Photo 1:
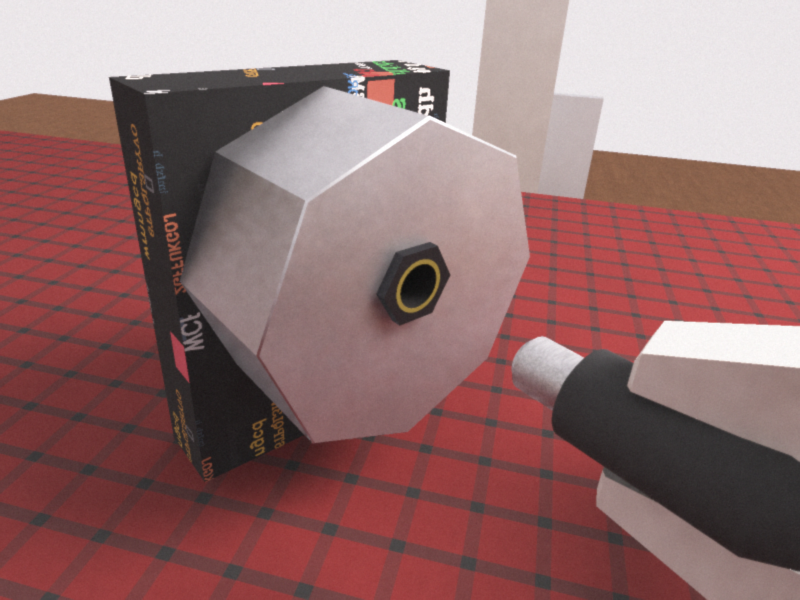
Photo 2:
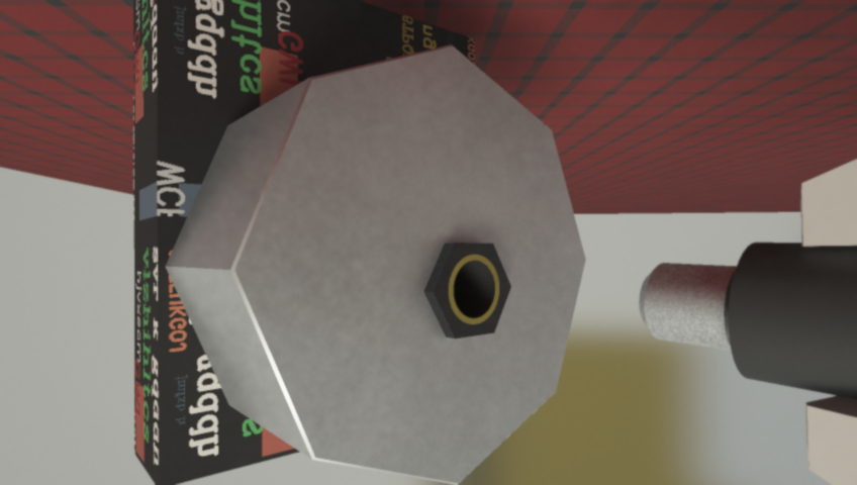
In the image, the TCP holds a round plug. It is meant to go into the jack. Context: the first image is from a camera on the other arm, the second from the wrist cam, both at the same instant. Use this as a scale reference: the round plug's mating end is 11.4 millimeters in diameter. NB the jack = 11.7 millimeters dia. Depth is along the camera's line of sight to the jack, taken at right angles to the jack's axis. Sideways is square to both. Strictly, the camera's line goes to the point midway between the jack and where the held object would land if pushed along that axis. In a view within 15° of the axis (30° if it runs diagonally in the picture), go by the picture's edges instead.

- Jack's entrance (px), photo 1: [418, 286]
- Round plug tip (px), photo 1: [525, 359]
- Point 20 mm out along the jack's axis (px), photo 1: [478, 321]
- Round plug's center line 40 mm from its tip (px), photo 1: [728, 478]
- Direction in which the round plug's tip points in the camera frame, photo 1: [-0.60, -0.37, 0.71]
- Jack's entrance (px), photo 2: [474, 289]
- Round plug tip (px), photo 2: [652, 299]
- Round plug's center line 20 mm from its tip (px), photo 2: [808, 315]
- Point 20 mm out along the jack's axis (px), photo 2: [555, 294]
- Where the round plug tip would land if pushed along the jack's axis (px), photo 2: [486, 288]
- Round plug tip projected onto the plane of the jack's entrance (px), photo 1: [408, 289]

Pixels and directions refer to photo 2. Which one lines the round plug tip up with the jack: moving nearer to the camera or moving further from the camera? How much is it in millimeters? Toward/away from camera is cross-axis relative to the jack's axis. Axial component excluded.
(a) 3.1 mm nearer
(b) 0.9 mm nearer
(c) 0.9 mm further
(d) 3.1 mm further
a

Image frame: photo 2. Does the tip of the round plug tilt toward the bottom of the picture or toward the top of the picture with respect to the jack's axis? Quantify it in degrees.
Up, 2.0°

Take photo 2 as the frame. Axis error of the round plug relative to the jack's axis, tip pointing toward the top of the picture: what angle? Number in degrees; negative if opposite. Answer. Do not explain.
2.0

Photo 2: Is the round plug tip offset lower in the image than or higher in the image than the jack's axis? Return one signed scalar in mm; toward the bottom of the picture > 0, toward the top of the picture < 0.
-0.2

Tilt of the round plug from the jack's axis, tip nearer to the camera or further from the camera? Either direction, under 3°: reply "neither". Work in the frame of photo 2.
neither
